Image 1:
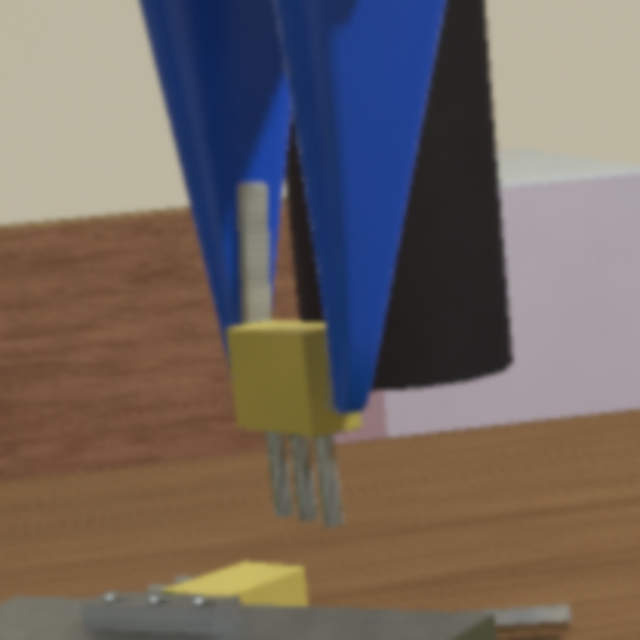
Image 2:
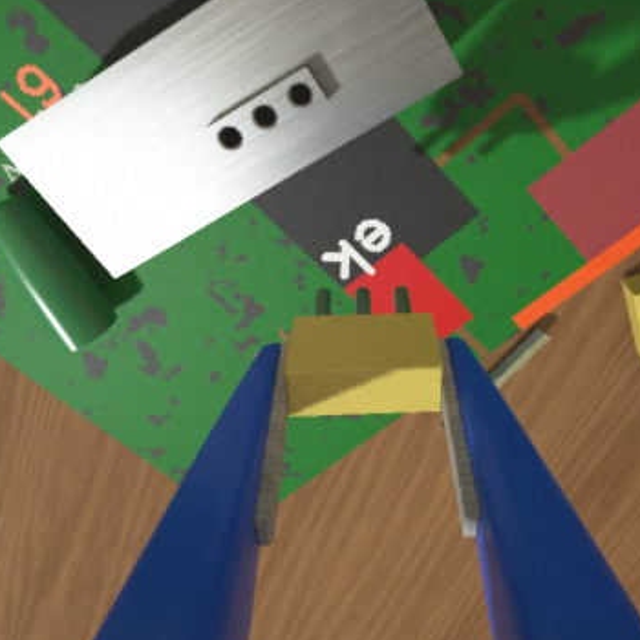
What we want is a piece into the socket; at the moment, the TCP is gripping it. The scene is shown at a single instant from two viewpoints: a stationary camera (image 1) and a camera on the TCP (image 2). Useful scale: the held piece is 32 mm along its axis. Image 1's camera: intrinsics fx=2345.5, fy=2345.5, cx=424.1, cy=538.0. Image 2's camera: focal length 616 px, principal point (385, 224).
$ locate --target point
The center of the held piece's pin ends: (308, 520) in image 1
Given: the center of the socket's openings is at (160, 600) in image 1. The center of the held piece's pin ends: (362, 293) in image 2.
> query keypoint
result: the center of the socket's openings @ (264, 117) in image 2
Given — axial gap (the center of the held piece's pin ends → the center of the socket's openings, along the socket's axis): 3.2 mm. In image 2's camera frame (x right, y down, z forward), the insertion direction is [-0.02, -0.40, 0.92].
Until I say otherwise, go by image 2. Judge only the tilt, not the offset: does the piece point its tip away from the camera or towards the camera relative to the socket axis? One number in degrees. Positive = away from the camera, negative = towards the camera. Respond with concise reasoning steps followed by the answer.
Tip at (362, 293)
30 mm back along its center line: (364, 385)
If it were straight, that would be at (360, 385)
The difference has a component of 0.9 px towards the camera
At about 5.03 px/mm, that's 0.9 / 5.03 = 0.2 mm
Its back end leans asin(0.2 / 30) = 0° that way
Final answer: 0

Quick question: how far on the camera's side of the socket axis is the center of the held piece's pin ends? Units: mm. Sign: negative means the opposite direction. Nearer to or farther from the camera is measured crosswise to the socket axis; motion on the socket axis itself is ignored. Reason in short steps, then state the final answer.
Image 2: tip at (362, 293), socket at (264, 117)
Image 1: tip at (308, 520), socket at (160, 600)
Let g be the gap along the axis, d the offset away from image 2's camera, and s the offset to the right in image 2
s ≈ 26.1 mm
In image 2 it looks 19.2 mm out along the axis: 0.29 g + 0.89 d - 0.36 s = 19.2
In image 1 it looks 10.2 mm out along the axis: 0.97 g + 0.04 d + 0.22 s = 10.2
Solving: g = 3.3 mm, d = 31.1 mm
Final answer: -31.1

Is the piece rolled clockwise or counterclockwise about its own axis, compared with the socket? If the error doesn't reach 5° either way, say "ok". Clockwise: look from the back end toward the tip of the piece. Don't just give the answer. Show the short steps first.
Across its tip, its midline runs from (317, 294) to (407, 291)
Matched to the socket, that would run from (324, 313) to (402, 272)
So it's rolled about 30° clockwise
Final answer: Clockwise

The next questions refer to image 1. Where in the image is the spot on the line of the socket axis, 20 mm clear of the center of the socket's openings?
(145, 468)

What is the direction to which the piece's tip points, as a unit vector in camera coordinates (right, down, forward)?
[0.10, 0.98, 0.19]

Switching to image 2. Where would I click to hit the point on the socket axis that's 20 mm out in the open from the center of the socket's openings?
(244, 147)

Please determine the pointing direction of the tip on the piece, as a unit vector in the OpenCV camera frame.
[-0.05, -0.40, 0.91]

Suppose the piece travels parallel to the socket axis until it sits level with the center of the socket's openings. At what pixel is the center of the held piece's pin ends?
(362, 285)

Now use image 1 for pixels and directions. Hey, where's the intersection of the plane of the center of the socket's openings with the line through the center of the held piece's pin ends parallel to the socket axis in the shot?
(310, 539)
